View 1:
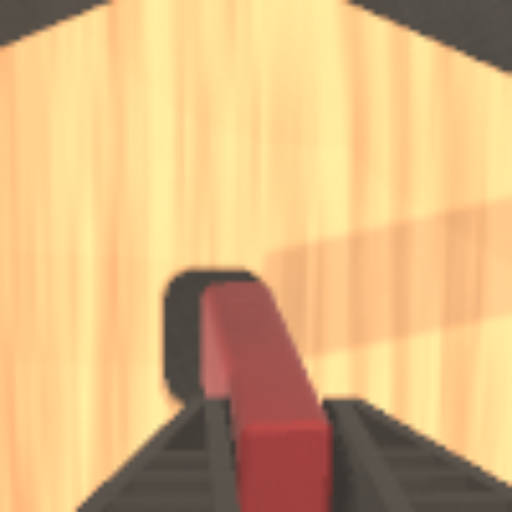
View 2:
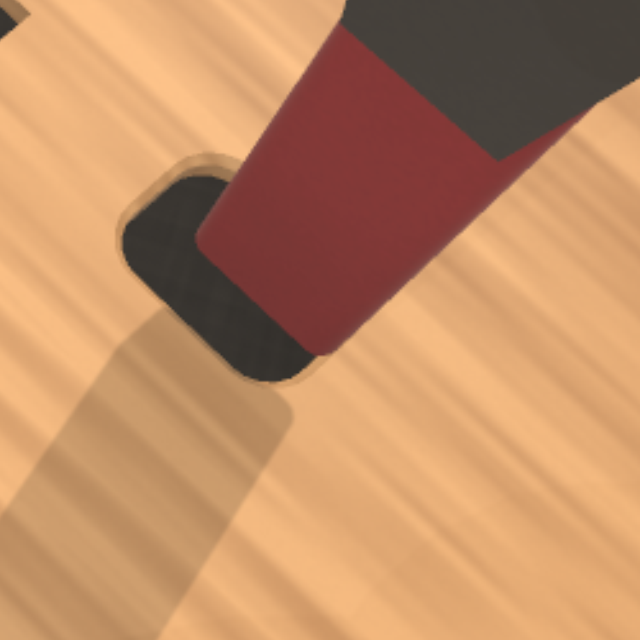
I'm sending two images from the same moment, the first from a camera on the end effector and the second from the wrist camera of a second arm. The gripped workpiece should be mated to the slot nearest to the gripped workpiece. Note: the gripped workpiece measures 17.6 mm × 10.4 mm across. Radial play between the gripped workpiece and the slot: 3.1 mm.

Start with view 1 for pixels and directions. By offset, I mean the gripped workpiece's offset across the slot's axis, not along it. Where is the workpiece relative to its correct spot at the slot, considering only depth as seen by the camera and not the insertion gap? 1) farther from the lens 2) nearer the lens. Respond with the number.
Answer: 2
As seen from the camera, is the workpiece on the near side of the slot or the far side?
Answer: near
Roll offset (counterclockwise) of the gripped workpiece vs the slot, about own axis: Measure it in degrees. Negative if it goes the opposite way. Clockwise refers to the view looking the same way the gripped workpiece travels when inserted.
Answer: 0
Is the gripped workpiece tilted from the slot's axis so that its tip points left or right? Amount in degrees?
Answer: Left, 2 deg
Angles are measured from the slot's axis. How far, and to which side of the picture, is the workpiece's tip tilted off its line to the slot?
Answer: 2° to the left
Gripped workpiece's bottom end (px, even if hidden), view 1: [236, 337]
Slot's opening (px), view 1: [216, 342]
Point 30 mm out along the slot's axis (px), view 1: [222, 401]
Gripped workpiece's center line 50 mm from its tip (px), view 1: [272, 453]
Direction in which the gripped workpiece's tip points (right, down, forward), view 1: [-0.04, -0.24, 0.97]
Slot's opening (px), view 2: [241, 267]
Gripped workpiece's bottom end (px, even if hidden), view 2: [287, 269]
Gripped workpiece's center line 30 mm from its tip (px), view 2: [403, 133]
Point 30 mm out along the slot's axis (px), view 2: [349, 133]
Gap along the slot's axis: 10.9 mm
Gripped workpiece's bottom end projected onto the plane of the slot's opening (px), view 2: [251, 310]
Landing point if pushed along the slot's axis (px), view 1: [233, 318]
